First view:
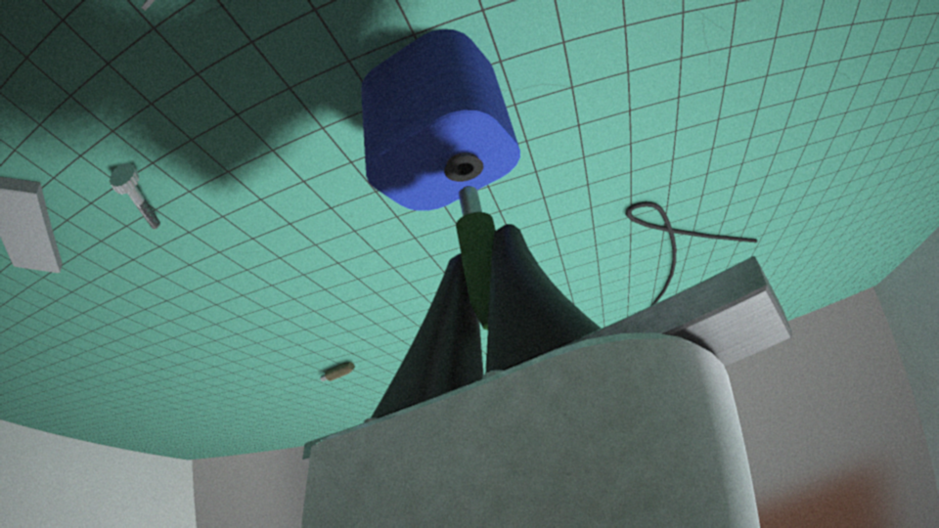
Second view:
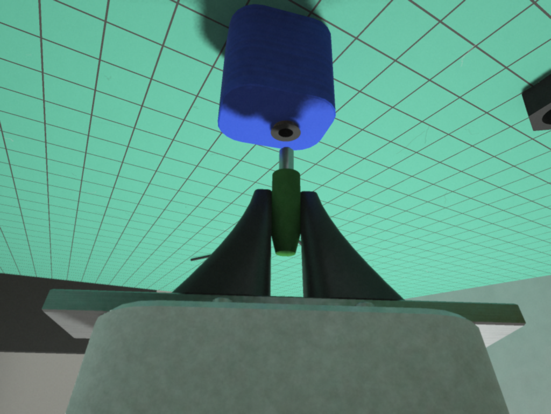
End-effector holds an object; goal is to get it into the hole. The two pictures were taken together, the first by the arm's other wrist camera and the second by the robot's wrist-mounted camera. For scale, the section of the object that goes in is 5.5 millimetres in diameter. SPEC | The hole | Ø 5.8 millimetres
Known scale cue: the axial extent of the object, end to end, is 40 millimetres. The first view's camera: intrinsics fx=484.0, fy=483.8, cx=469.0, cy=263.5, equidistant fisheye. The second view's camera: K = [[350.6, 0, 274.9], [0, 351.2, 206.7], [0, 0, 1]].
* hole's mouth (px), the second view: [285, 132]
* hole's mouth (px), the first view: [464, 169]
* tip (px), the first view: [467, 190]
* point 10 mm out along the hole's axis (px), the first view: [470, 196]
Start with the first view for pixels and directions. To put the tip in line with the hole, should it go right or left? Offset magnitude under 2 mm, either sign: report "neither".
neither
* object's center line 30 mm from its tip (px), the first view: [488, 286]
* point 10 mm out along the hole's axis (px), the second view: [285, 154]
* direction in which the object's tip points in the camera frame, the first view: [-0.17, -0.87, 0.46]
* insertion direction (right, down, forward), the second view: [0.02, -0.92, 0.40]
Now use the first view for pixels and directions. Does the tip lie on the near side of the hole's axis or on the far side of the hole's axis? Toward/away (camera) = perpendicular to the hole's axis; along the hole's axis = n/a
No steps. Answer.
near side
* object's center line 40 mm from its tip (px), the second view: [285, 252]
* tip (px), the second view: [286, 149]
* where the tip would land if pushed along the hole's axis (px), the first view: [462, 167]
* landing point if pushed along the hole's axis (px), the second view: [286, 131]
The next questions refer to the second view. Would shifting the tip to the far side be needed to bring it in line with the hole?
yes
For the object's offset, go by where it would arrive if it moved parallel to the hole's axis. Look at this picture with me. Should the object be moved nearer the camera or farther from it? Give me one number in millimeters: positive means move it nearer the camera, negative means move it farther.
-1 mm
